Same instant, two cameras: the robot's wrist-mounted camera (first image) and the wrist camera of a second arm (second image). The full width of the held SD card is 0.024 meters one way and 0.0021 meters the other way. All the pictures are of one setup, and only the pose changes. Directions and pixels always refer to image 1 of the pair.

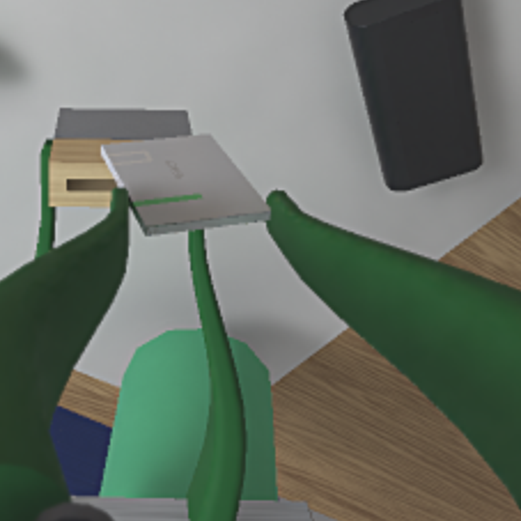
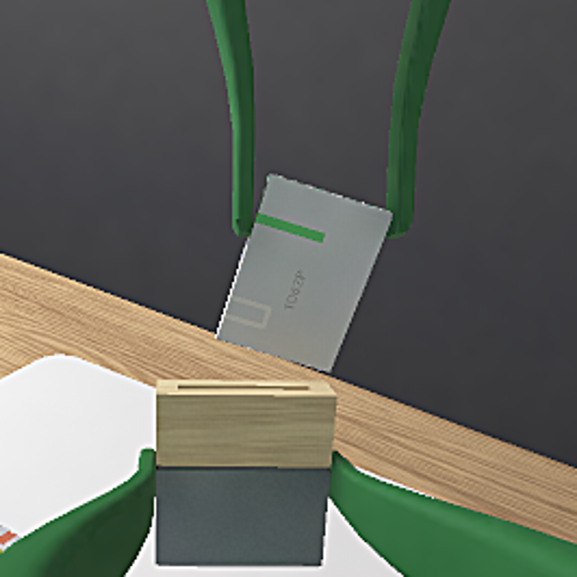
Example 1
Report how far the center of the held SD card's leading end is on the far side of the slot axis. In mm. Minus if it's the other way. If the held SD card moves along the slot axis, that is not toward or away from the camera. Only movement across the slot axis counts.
-11.4
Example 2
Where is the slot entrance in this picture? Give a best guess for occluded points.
(123, 185)
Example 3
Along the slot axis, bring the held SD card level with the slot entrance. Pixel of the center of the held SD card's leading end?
(155, 136)

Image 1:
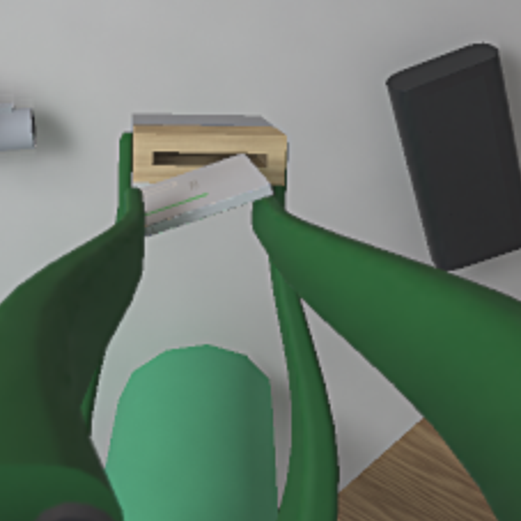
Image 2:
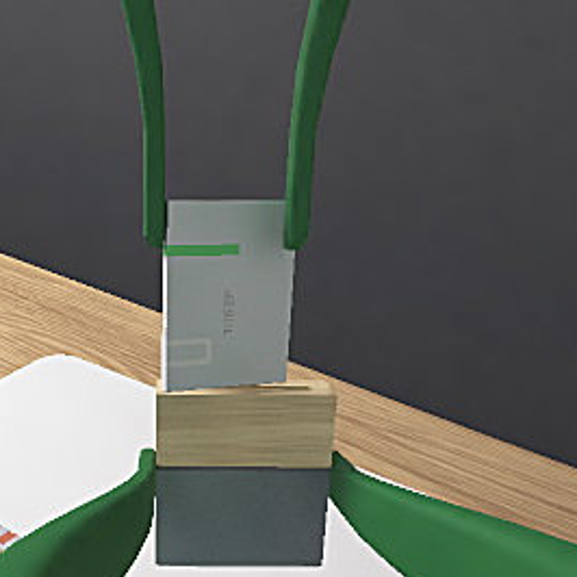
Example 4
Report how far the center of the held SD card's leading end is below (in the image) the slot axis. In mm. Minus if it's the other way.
3.4
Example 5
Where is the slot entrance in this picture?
(209, 159)
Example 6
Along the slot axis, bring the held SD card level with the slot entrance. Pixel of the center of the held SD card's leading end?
(191, 174)

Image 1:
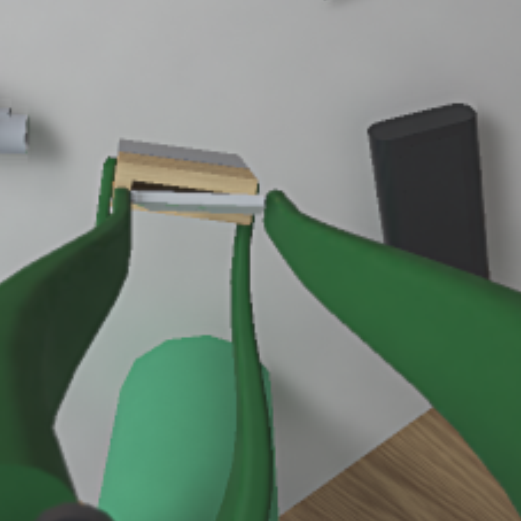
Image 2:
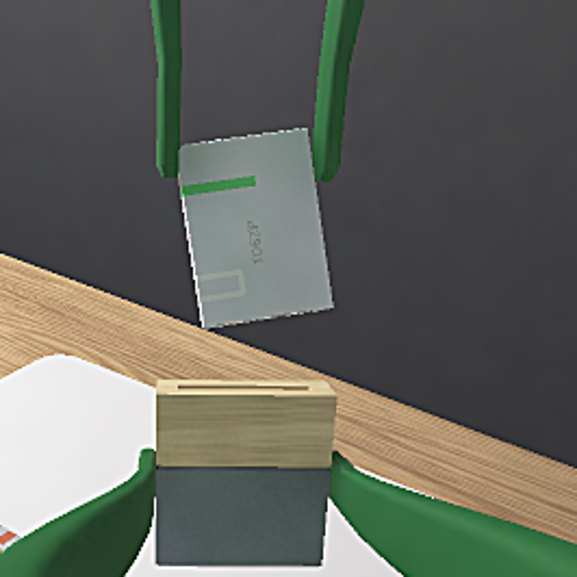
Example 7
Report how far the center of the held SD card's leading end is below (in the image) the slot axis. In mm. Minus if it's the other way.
0.3
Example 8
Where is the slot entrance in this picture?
(184, 193)
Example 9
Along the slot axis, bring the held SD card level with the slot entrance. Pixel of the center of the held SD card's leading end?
(200, 194)

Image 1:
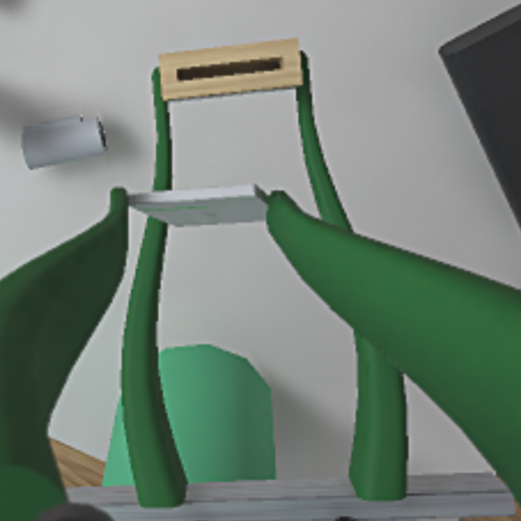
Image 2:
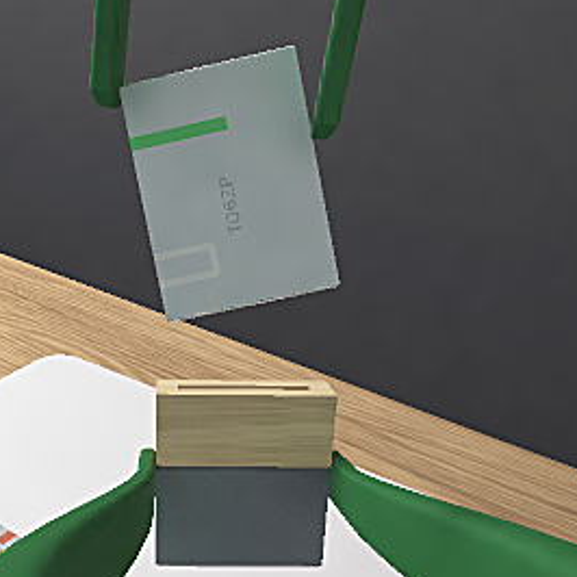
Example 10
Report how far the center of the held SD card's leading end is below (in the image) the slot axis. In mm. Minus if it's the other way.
33.1
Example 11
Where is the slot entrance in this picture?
(229, 69)
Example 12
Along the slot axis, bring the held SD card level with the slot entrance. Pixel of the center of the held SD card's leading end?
(229, 208)
